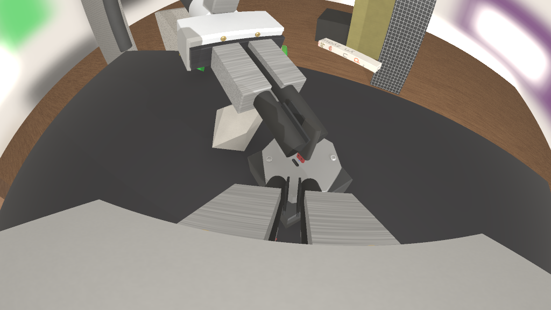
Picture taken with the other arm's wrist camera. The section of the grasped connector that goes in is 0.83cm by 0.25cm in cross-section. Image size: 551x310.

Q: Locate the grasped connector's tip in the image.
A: (300, 159)

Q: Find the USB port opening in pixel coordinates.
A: (295, 162)

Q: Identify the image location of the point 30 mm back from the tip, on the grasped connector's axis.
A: (310, 131)

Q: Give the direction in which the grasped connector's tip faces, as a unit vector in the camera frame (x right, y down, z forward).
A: [-0.14, 0.63, 0.76]

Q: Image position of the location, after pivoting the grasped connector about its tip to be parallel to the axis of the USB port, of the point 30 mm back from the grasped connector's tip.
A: (304, 134)

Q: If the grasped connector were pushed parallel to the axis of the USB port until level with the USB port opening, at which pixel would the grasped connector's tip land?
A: (298, 166)

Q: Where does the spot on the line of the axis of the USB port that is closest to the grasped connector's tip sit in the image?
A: (296, 155)

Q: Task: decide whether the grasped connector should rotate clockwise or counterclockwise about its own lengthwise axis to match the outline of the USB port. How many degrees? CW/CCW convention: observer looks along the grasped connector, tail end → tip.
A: Hard to tell from this view: somewhere between 11° clockwise and 18° counterclockwise. A closer look or another angle would help.

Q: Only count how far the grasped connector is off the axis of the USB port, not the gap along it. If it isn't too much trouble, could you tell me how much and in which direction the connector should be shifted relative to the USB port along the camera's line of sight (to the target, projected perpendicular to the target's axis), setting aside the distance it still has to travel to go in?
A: 3 mm away from the camera

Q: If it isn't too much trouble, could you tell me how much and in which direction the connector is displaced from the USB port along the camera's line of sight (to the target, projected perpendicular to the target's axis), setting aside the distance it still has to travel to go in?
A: 3 mm toward the camera

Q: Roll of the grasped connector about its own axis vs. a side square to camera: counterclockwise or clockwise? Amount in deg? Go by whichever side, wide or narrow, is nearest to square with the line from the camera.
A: Hard to tell from this view: probably between 47° clockwise and 19° clockwise. I'd look again from closer, or from another side.

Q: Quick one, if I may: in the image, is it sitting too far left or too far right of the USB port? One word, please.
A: right

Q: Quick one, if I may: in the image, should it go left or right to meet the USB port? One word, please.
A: left

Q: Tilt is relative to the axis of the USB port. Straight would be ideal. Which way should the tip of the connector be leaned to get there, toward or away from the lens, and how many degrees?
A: Away from the lens, 7°

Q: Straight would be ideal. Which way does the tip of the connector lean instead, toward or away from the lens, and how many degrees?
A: Toward the lens, 7°

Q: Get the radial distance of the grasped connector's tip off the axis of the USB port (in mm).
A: 5 mm
